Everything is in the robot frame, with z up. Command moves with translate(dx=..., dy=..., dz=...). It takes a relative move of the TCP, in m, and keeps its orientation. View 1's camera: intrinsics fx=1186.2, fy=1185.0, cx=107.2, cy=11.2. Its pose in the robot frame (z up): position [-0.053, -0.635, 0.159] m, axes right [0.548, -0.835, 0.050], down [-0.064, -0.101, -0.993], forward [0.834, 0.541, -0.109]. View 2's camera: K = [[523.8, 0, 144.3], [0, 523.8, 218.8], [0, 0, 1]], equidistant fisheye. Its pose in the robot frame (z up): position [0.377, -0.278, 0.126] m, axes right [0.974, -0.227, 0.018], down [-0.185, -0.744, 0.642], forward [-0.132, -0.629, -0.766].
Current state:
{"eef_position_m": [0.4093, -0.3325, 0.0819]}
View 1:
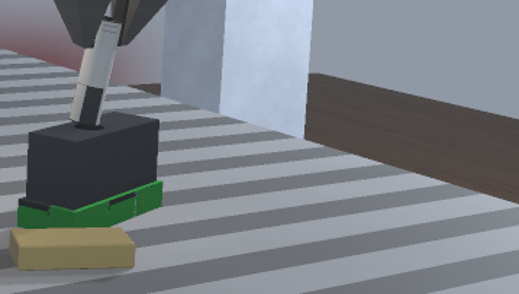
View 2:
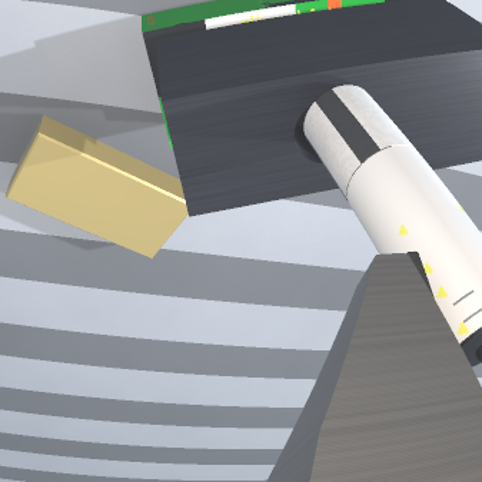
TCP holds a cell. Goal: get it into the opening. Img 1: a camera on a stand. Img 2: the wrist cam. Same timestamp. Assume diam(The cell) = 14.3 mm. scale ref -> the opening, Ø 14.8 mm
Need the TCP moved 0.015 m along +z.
translate(dx=0.0000, dy=0.0000, dz=0.0150)
